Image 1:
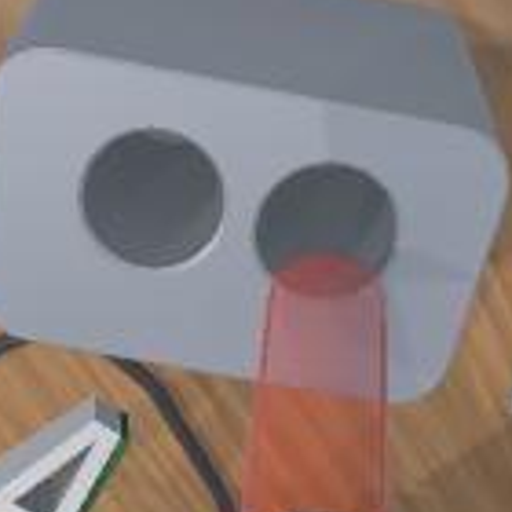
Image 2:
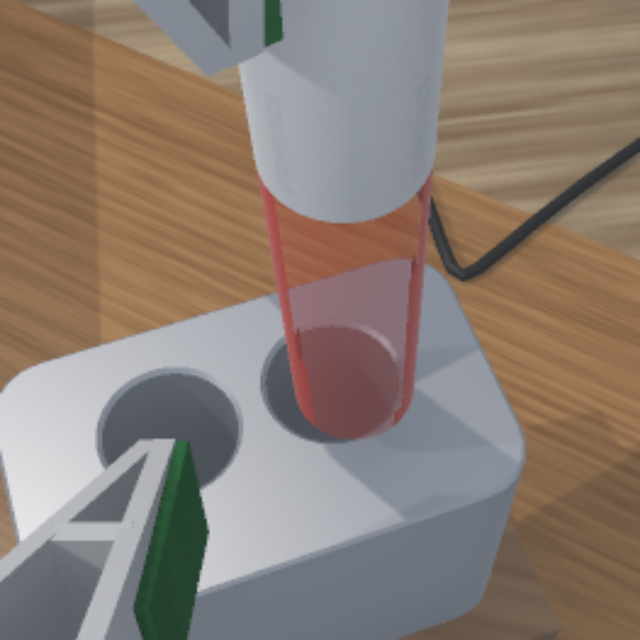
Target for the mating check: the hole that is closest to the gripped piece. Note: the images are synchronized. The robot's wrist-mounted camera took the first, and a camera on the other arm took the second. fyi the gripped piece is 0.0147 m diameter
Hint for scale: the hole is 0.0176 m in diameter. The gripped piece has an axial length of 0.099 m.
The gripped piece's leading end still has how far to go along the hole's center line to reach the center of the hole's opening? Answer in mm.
7 mm
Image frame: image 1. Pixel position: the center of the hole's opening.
[326, 236]
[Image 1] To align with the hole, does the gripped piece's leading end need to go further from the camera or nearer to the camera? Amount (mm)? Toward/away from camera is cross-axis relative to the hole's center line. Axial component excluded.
6 mm nearer
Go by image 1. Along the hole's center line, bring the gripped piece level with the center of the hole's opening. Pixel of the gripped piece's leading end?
[325, 278]
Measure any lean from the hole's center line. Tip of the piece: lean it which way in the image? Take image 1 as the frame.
Left
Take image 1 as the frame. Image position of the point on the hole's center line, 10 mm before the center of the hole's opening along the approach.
[329, 271]
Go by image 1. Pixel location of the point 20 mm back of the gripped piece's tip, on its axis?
[321, 396]
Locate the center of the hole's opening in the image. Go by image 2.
[332, 379]
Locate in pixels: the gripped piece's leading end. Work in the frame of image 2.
[354, 386]
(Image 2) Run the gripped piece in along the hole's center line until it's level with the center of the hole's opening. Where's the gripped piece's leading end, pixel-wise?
[354, 411]
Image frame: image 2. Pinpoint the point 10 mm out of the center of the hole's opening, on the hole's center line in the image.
[330, 339]
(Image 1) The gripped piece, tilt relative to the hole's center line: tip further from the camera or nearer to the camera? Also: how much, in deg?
4° nearer
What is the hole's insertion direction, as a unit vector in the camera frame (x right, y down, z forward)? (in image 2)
[0.01, 0.50, 0.86]
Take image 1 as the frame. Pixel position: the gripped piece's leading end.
[326, 302]
